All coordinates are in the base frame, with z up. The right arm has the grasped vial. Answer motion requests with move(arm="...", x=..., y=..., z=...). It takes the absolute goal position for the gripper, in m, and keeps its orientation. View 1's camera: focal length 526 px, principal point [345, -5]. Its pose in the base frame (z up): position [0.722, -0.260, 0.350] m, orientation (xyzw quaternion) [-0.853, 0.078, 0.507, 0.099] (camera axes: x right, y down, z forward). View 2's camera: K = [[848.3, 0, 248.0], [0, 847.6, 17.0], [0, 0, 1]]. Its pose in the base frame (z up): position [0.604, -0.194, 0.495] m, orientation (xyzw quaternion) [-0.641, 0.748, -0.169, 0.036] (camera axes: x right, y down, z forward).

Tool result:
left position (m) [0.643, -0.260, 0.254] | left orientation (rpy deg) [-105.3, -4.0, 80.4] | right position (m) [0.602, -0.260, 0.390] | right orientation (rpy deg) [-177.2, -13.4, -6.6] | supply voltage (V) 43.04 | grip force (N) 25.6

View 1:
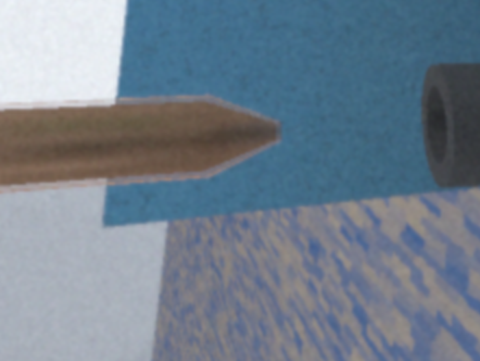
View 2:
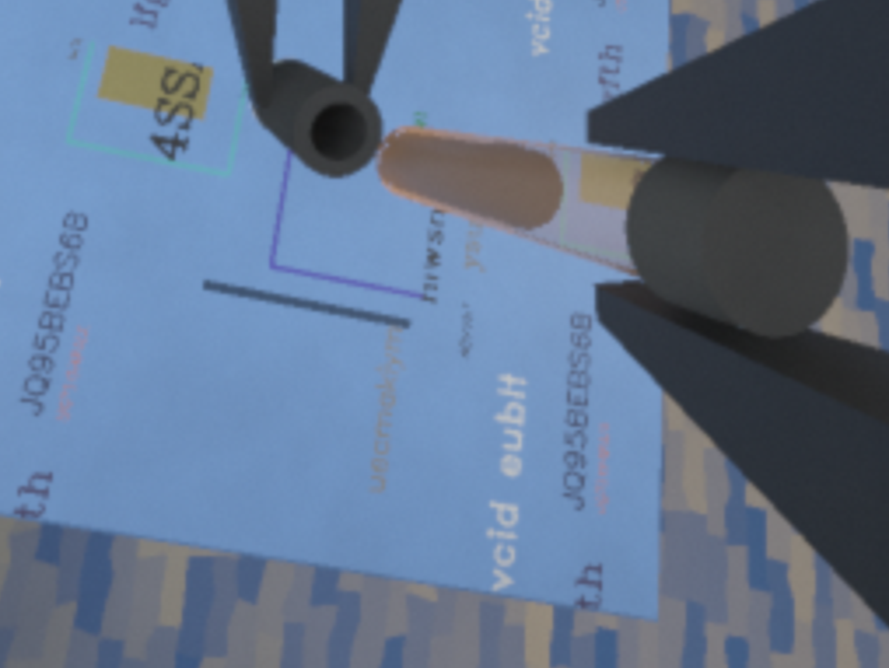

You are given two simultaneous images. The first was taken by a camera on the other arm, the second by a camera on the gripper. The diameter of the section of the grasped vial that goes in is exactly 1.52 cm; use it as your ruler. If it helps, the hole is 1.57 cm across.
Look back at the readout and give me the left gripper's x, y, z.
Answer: [0.643, -0.260, 0.254]

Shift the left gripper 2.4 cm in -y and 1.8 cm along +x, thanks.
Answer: move(arm="left", x=0.661, y=-0.284, z=0.254)
